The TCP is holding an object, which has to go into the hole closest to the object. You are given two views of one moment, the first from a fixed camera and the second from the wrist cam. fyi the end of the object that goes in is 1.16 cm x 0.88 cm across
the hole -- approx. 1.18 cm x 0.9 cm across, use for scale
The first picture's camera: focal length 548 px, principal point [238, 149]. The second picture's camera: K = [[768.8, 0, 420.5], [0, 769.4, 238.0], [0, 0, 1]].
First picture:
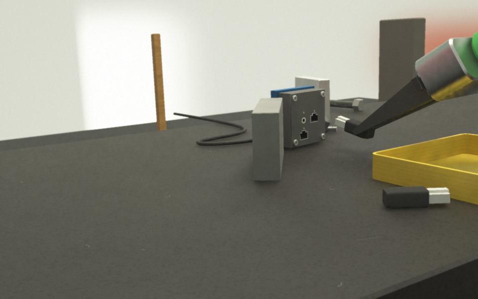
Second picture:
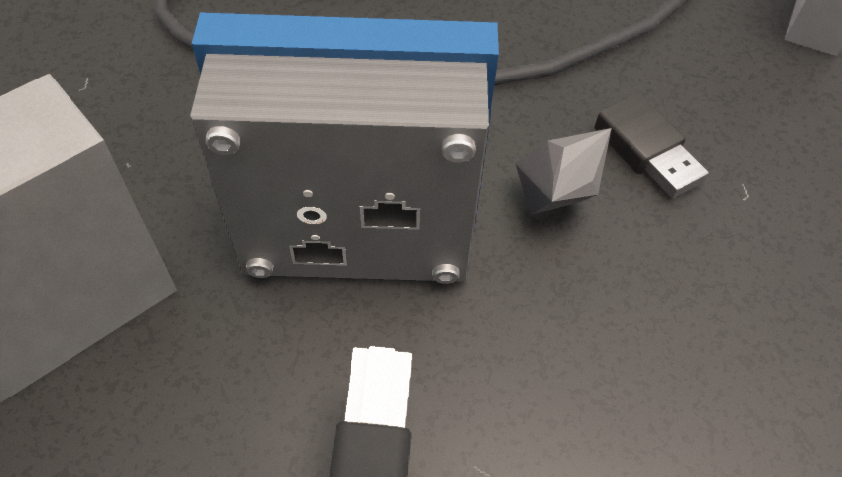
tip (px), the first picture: [338, 120]
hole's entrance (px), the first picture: [314, 118]
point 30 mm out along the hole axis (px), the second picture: [384, 337]
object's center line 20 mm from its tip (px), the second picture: [371, 455]
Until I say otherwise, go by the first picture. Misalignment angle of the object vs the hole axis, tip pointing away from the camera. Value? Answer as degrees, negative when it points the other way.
2
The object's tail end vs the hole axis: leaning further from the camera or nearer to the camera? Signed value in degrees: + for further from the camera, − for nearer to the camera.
-2
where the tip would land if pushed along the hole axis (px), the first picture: [314, 118]
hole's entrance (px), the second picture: [390, 217]
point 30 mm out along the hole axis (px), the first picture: [335, 120]
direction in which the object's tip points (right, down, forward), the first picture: [-0.61, -0.32, 0.72]
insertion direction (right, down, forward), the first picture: [-0.67, -0.12, 0.73]
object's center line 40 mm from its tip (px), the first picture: [367, 132]
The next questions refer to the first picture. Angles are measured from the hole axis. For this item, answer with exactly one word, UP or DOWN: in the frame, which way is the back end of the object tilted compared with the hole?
DOWN
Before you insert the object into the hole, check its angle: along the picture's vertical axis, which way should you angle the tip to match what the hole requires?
Down
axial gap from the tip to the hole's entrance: 34 mm
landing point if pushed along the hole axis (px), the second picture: [390, 217]
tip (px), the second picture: [383, 353]
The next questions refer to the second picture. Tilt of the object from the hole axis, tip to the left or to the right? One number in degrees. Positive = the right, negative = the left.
3
